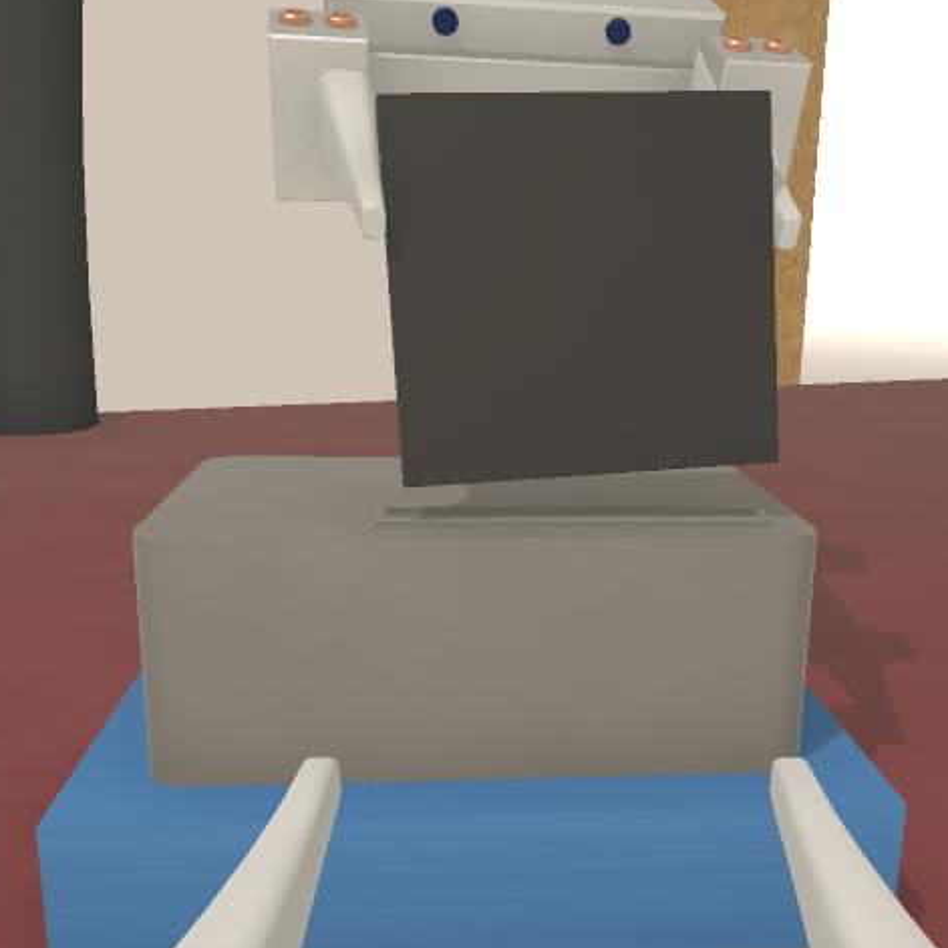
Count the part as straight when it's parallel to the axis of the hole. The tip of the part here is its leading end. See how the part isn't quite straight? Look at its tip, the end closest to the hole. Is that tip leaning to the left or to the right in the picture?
Right
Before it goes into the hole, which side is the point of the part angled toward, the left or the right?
It's angled toward the right.
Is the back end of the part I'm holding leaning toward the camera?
No.
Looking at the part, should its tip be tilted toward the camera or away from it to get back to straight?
away
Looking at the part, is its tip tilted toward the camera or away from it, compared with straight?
toward
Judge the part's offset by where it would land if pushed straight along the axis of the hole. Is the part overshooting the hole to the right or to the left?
right
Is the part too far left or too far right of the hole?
right
